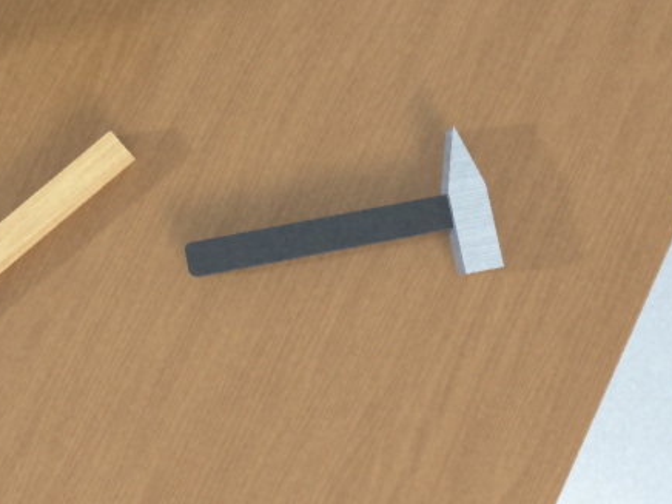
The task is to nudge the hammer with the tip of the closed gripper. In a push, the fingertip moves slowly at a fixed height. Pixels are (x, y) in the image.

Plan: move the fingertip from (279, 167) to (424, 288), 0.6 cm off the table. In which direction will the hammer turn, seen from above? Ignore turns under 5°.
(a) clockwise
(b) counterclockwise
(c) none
b
